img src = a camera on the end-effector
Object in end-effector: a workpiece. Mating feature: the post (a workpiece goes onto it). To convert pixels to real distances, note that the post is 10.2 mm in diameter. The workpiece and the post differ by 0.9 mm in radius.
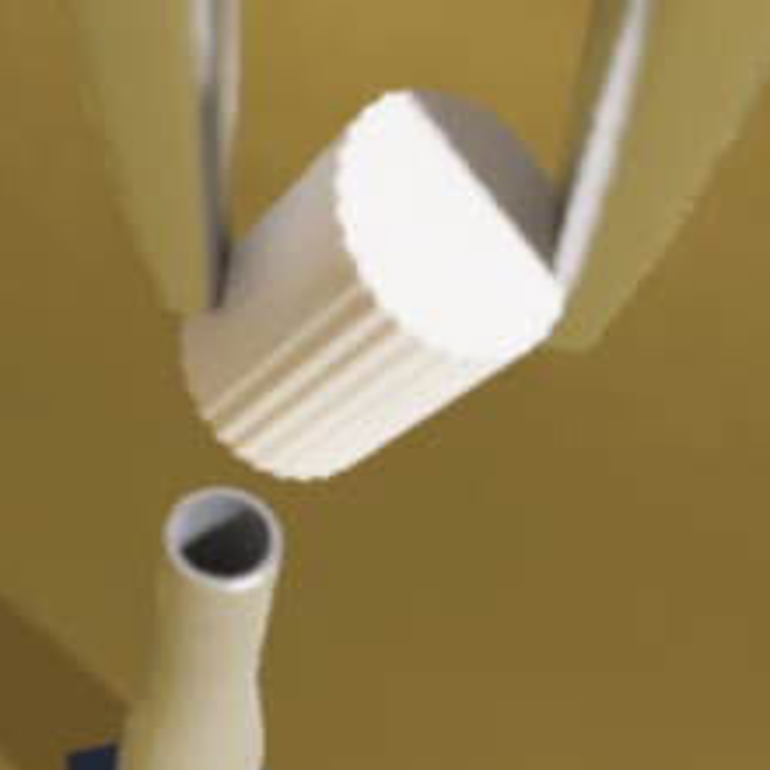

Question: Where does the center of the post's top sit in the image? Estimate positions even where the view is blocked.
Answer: (223, 536)
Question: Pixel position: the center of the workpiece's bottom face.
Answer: (284, 366)
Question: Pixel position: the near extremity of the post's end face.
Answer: (214, 586)
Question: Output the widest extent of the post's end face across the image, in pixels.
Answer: 120 px
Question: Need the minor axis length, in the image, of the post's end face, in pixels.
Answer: 100 px
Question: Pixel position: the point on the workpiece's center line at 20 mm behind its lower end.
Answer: (452, 228)
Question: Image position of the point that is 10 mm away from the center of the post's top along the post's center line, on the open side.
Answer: (233, 464)
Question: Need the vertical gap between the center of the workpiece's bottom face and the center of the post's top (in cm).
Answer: 2.69 cm
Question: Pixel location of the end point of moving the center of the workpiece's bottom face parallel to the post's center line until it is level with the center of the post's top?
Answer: (245, 579)
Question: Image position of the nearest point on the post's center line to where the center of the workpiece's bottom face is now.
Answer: (256, 315)
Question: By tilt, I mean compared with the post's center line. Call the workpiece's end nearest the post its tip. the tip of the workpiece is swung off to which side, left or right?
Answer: left
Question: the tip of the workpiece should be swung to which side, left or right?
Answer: right
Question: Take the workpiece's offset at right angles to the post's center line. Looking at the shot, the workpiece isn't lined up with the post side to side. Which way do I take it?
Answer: Left
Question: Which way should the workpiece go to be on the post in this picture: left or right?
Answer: left
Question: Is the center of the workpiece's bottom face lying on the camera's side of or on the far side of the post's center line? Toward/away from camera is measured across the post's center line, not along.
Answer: Camera's side
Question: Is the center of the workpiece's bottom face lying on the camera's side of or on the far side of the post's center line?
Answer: Camera's side
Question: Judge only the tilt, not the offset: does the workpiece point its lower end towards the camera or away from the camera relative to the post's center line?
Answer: Away
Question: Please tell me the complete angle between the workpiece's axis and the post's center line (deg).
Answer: 26 degrees
